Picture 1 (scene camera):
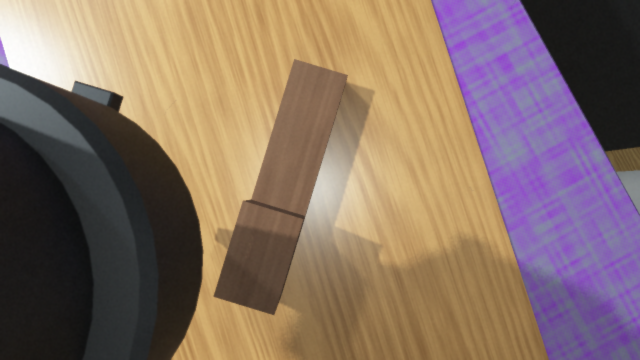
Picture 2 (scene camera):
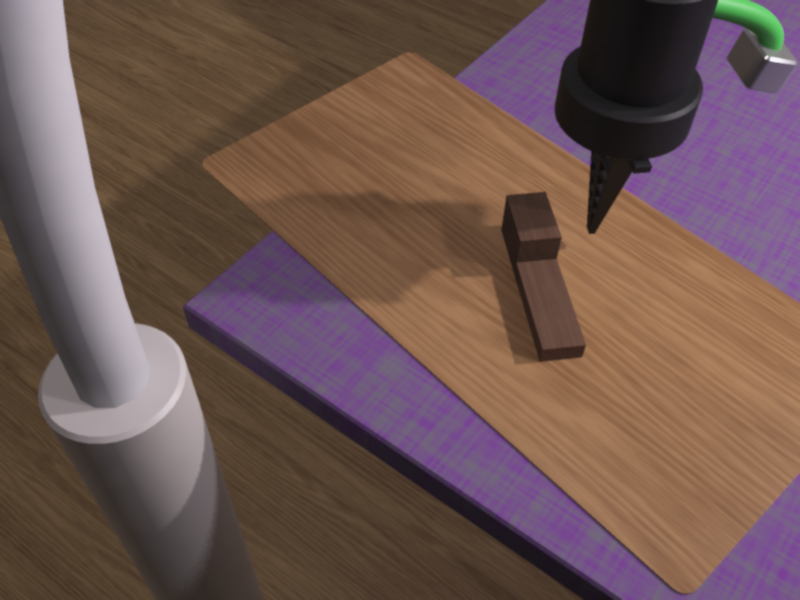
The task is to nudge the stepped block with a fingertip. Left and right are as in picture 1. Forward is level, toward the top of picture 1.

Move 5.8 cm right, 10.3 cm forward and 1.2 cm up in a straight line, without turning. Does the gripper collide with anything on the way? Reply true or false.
false
